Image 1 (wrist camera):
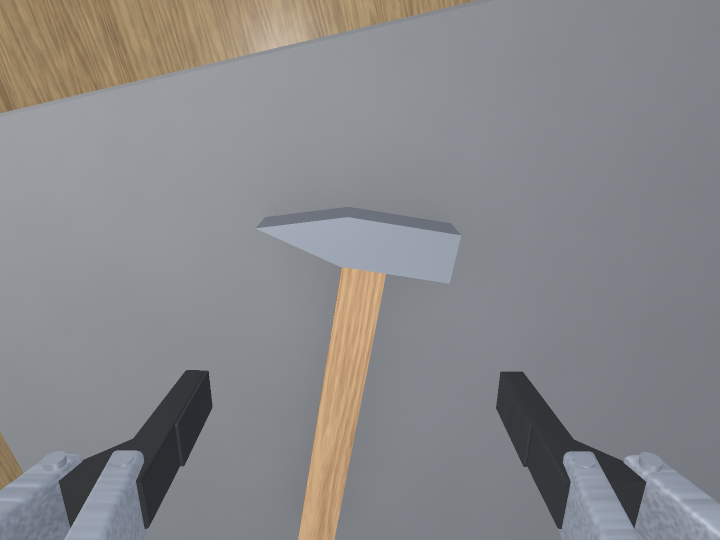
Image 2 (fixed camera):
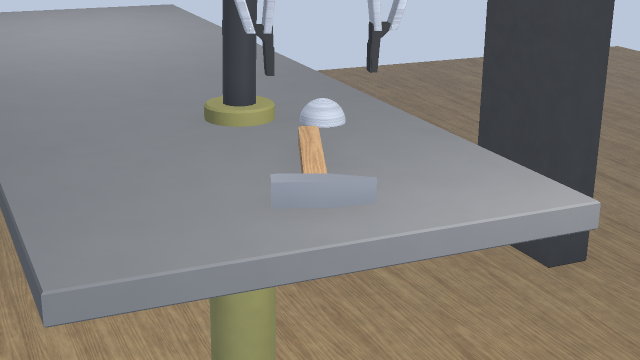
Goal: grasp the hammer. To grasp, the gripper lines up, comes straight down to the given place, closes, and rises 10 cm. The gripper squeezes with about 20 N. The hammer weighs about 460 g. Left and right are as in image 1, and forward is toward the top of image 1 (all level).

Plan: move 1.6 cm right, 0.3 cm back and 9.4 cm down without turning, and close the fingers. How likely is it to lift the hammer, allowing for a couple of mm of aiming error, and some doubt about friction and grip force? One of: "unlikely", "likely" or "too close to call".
unlikely

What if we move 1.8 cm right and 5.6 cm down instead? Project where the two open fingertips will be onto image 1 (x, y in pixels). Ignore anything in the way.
(291, 314) and (501, 315)

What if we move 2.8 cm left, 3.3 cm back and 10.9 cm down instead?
(223, 329) and (385, 329)
